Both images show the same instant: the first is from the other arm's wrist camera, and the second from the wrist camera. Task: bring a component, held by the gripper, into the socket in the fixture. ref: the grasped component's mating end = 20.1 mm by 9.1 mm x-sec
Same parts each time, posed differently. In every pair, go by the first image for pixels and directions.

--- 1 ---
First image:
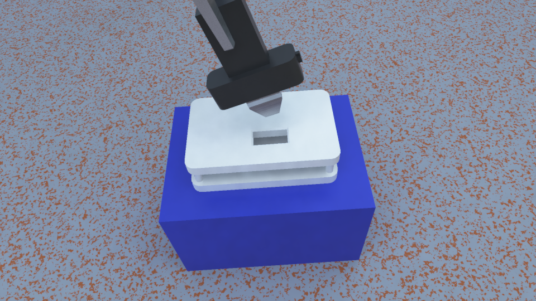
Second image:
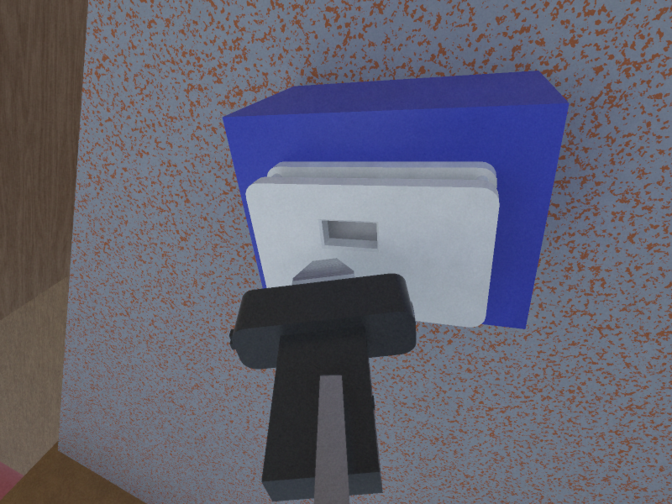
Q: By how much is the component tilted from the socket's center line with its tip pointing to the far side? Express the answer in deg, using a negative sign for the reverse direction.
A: -6.3
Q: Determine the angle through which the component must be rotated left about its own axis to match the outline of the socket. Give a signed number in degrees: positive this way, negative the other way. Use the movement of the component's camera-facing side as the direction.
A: 1.7
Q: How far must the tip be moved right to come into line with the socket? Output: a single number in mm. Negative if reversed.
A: -2.6
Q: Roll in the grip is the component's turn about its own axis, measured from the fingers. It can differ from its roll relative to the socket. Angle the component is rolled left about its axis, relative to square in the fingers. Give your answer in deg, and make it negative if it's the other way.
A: -8.3
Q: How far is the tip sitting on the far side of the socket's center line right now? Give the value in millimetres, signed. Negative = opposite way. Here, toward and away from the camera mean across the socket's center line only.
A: -0.2
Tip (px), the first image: (272, 113)
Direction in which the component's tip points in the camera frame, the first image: [0.36, 0.64, 0.68]

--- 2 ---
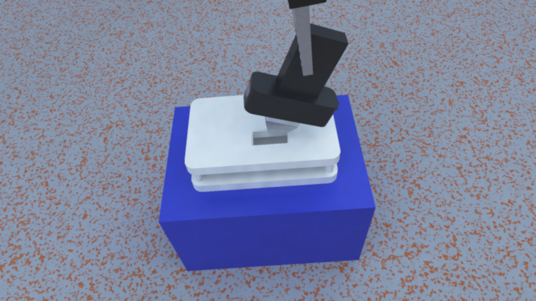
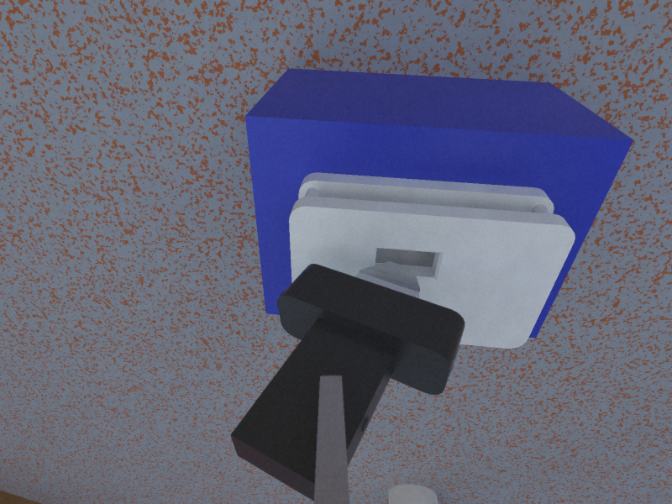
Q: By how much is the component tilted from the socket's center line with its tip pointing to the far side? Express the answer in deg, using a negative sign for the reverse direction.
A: -2.4
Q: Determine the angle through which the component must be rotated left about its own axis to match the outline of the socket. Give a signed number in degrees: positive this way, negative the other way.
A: 1.6
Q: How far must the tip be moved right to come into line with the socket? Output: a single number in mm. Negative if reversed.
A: -2.9
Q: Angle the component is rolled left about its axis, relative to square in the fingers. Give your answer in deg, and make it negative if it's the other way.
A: 0.3
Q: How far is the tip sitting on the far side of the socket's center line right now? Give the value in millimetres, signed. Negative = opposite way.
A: -4.7
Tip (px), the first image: (274, 132)
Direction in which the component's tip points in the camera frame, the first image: [-0.32, 0.63, 0.71]

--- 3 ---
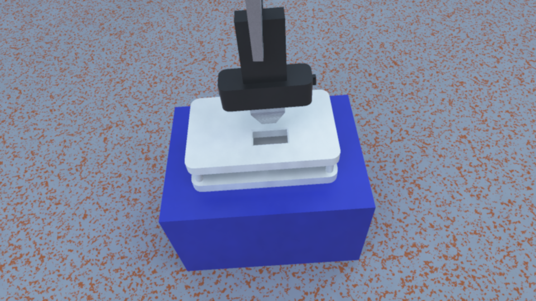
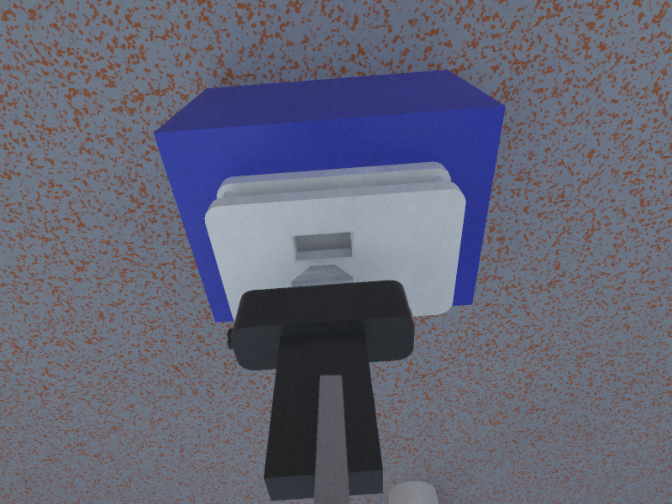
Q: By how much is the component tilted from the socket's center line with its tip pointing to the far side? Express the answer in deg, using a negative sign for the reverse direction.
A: 0.0
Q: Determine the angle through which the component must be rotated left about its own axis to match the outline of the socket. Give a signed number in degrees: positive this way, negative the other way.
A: 0.0
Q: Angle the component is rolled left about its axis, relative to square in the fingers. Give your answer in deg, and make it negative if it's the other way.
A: -4.0
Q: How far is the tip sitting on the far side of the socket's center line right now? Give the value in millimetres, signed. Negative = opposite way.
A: -0.8
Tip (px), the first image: (268, 121)
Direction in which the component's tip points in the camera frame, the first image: [0.06, 0.61, 0.79]

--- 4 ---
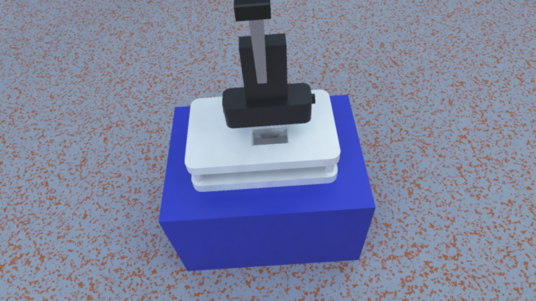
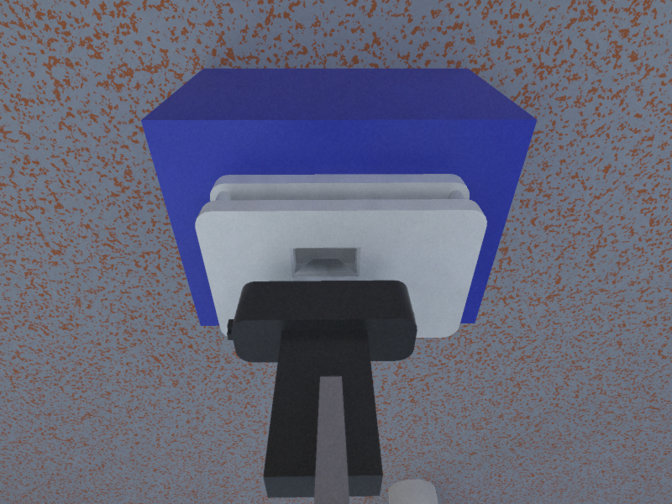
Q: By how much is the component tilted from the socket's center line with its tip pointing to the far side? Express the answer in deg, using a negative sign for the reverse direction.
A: 0.0
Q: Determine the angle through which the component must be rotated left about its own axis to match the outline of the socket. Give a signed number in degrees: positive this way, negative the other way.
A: 0.0
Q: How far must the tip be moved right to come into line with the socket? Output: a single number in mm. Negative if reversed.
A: 0.0
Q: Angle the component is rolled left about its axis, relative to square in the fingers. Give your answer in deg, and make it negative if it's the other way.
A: 0.0
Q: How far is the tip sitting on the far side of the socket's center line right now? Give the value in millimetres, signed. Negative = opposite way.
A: 0.0
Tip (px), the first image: (270, 136)
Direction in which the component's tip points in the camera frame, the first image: [0.06, 0.61, 0.79]
